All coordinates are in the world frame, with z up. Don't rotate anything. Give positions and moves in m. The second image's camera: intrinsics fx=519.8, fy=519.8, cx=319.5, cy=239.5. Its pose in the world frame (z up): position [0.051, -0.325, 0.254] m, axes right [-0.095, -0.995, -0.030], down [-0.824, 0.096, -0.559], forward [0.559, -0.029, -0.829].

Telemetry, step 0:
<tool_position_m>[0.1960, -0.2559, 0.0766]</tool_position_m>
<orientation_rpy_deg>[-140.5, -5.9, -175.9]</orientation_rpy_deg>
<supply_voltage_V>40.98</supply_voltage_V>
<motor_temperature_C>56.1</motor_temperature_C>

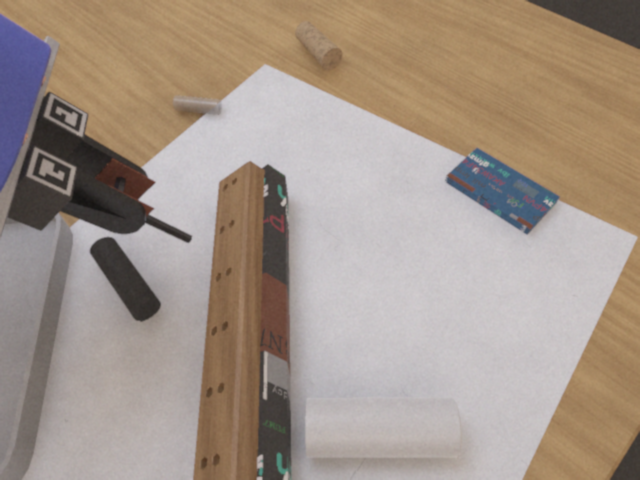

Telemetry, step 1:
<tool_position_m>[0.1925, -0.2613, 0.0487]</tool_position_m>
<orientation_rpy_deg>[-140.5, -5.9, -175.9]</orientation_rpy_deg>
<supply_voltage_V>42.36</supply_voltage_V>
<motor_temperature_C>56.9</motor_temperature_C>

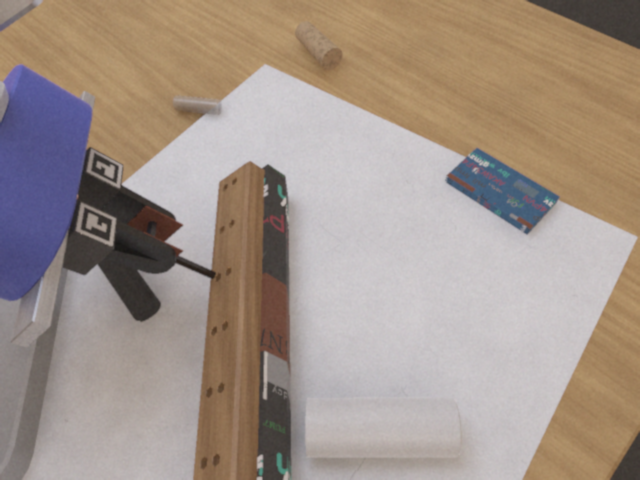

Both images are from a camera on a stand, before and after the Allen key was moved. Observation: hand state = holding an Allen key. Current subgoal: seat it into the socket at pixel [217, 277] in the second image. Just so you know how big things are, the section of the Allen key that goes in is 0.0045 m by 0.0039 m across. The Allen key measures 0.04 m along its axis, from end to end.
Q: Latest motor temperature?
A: 56.9 C
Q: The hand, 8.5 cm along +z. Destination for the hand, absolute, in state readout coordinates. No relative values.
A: [0.1925, -0.2613, 0.1337]
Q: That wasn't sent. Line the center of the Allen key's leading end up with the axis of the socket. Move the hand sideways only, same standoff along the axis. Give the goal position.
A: [0.1926, -0.2614, 0.0488]
